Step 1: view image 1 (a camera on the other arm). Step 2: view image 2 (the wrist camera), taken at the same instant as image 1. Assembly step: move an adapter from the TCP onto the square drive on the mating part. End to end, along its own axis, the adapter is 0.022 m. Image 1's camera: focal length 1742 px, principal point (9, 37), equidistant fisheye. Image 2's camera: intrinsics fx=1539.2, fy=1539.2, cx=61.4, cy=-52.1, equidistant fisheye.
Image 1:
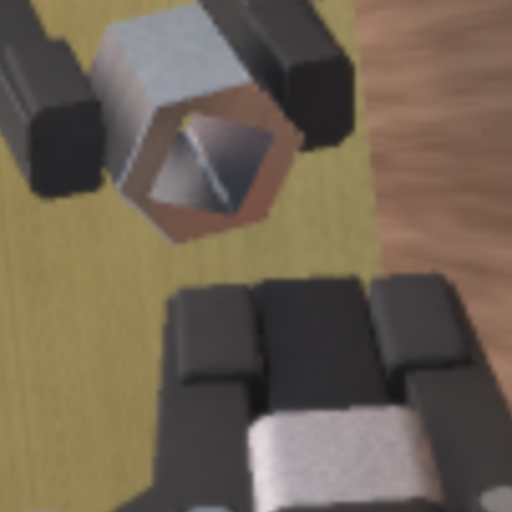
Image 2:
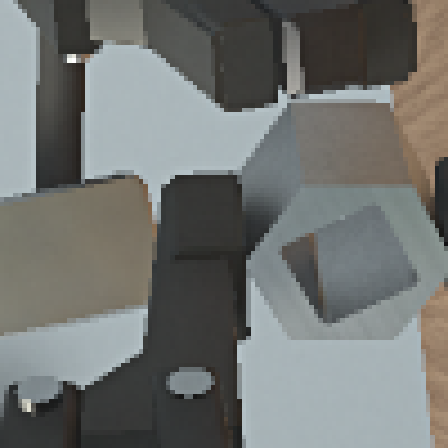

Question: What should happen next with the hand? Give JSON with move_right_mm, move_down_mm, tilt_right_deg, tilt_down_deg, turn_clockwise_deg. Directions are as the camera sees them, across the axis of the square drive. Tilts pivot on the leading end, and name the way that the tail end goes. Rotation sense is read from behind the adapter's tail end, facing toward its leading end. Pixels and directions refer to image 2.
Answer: {"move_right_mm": 8.7, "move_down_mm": -9.2, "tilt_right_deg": 14, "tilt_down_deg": -9, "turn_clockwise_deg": 25}
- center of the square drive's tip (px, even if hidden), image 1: (306, 317)
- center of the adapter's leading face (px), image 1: (212, 165)
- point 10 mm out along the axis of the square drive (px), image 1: (298, 276)
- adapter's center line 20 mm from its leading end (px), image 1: (167, 89)
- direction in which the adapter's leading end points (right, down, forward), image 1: [0.21, 0.46, -0.86]
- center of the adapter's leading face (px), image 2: (332, 175)
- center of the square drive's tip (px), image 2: (329, 54)
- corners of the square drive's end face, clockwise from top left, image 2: (294, 25), (361, 14), (364, 82), (298, 94)
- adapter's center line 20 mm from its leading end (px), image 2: (348, 256)
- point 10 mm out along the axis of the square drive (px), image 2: (354, 72)
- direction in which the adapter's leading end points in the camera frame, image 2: [0.06, -0.36, 0.93]
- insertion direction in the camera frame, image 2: [-0.19, -0.20, 0.96]
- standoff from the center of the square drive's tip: 25.4 mm
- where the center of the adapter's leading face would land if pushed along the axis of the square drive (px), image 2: (272, 118)
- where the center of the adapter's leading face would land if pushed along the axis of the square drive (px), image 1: (222, 260)
